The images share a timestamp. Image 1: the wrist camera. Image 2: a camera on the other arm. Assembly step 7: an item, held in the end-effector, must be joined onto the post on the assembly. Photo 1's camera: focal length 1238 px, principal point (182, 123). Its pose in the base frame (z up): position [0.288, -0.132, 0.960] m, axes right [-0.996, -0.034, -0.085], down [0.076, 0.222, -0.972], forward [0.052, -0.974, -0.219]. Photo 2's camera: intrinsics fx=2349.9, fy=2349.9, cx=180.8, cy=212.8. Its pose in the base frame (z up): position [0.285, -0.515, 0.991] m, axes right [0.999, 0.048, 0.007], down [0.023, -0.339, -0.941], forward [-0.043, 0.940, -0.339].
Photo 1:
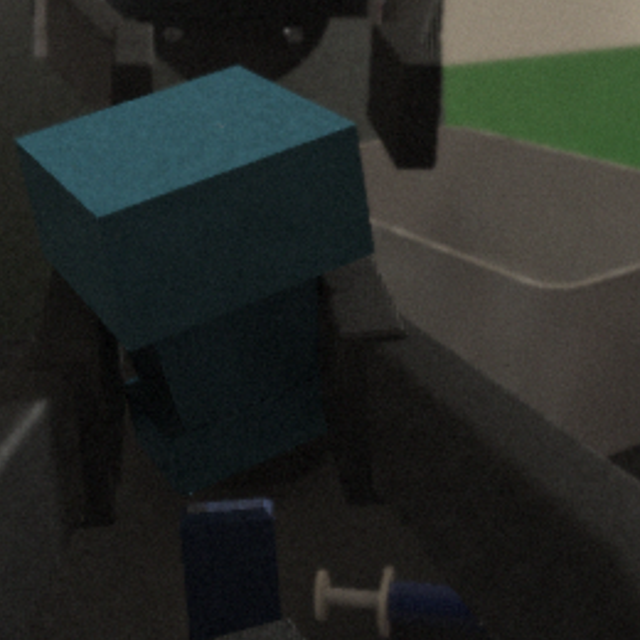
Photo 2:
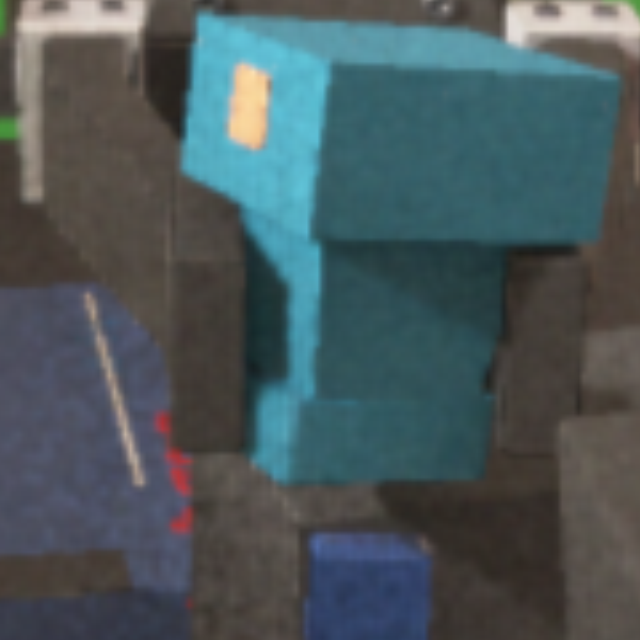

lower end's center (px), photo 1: (236, 432)
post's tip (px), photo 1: (225, 505)
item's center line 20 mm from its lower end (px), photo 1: (211, 305)
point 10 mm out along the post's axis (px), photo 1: (219, 438)
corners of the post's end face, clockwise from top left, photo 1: (187, 504), (262, 498), (264, 507), (187, 513)
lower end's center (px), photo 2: (351, 459)
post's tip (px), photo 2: (370, 538)
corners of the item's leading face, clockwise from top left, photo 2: (217, 437), (414, 433), (488, 480), (281, 486)
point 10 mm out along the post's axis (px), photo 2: (373, 455)
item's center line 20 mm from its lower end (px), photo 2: (374, 277)
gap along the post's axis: 10.1 mm
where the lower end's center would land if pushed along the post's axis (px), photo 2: (348, 543)
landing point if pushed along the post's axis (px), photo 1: (242, 499)

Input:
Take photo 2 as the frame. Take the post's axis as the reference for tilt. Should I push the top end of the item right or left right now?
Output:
Left

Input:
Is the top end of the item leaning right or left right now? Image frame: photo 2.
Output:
Right

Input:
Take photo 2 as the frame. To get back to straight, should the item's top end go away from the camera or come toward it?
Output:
Toward

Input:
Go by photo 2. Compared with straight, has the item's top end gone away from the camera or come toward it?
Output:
Away

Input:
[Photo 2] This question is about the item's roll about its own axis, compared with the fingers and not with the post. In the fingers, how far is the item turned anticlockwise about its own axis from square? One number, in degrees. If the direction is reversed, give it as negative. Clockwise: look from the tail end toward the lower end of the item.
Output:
23

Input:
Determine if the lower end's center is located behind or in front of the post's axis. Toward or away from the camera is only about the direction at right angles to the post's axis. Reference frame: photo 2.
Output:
in front

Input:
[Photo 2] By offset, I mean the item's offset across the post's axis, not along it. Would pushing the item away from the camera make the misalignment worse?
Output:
No

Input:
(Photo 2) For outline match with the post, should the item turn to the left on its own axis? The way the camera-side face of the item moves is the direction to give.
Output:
yes

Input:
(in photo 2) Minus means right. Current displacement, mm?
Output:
2.3 mm

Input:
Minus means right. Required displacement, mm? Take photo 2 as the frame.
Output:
-2.3 mm
